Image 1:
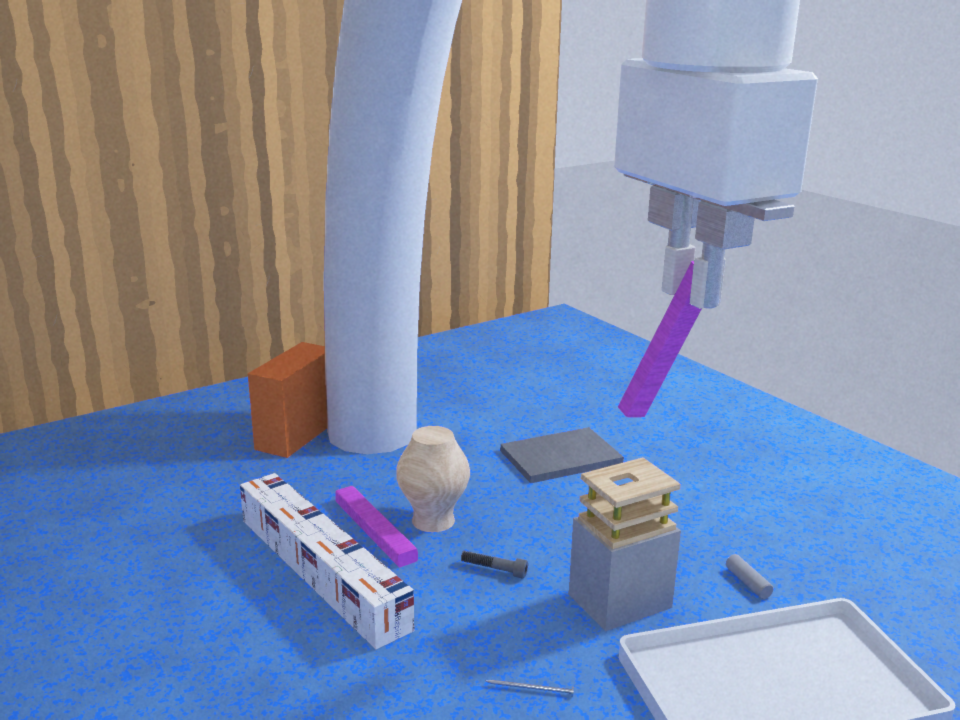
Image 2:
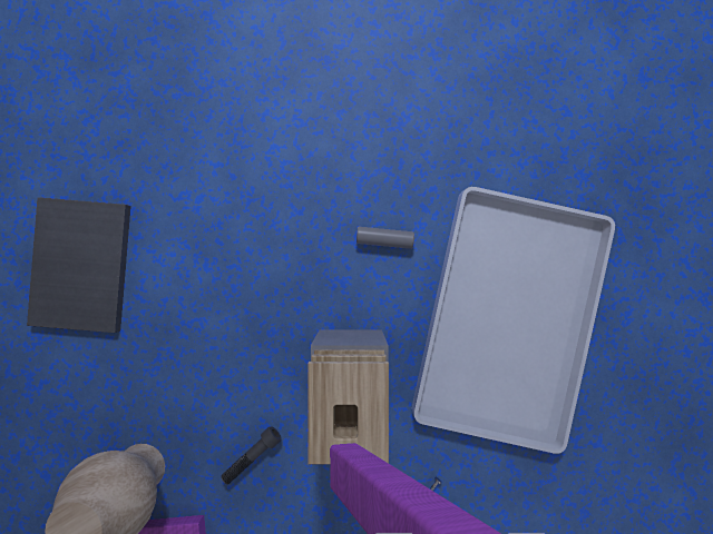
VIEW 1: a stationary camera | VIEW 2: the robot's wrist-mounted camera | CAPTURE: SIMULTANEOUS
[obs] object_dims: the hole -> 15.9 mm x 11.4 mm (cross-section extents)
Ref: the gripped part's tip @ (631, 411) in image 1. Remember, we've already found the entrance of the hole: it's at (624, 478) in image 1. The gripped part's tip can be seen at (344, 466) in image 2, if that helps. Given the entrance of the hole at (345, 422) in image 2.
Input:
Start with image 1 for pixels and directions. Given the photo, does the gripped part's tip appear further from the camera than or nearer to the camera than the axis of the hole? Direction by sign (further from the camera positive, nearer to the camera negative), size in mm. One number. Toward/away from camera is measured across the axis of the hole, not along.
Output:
0
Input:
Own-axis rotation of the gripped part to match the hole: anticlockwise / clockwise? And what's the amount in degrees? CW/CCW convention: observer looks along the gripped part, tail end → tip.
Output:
0°
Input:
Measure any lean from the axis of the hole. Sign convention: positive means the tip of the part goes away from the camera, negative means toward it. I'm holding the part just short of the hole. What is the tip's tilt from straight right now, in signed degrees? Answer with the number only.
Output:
4
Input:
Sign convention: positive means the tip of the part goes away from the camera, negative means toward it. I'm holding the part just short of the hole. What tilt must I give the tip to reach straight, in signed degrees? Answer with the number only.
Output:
-4
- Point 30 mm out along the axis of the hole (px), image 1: (627, 434)
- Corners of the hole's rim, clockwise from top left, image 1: (607, 477), (629, 471), (640, 480), (618, 486)
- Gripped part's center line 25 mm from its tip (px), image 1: (649, 377)
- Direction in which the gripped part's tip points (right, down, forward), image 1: [-0.33, 0.81, 0.49]
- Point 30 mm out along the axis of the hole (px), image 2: (343, 449)
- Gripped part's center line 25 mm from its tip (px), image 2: (364, 483)
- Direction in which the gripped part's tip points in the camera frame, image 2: [-0.26, 0.22, 0.94]
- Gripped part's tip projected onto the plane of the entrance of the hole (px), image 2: (347, 420)
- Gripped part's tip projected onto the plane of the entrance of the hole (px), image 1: (625, 479)
